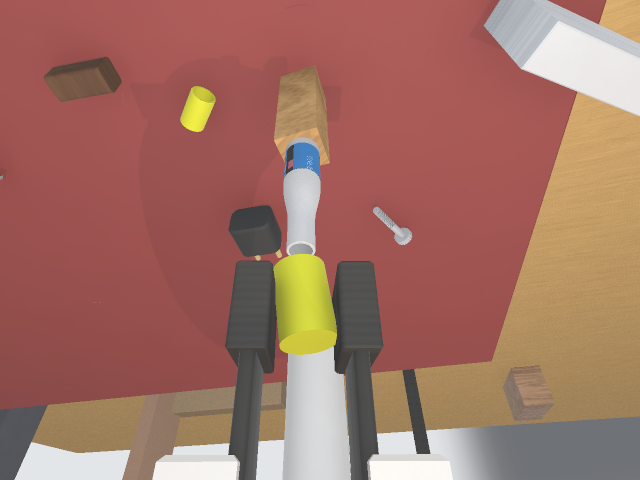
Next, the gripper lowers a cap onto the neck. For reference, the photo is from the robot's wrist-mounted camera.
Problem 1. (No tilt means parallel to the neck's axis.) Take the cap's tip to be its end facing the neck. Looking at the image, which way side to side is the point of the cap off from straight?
Left

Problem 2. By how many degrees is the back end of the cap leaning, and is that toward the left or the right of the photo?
8°, toward the right.

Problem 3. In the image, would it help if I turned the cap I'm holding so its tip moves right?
Yes

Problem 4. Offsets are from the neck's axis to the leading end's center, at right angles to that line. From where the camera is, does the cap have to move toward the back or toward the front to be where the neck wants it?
back
